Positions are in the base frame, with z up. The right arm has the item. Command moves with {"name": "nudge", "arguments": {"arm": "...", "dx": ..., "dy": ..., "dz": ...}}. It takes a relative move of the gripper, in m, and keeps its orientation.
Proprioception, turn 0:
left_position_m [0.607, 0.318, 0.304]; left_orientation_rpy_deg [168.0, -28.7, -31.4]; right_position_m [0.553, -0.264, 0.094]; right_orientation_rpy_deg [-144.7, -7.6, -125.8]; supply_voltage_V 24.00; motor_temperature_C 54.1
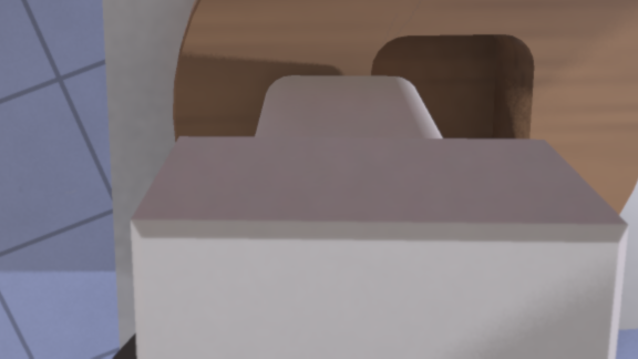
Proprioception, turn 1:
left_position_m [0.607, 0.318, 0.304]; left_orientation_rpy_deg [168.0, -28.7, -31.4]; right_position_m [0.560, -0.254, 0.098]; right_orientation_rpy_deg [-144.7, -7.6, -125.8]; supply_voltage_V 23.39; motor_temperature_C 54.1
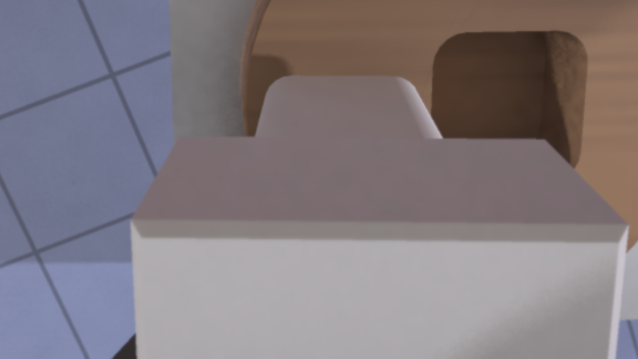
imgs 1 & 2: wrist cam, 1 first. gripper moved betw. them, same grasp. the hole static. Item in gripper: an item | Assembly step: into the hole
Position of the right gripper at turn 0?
[0.553, -0.264, 0.094]
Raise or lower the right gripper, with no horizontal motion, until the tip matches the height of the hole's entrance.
{"name": "nudge", "arguments": {"arm": "right", "dx": 0.000, "dy": 0.000, "dz": -0.008}}
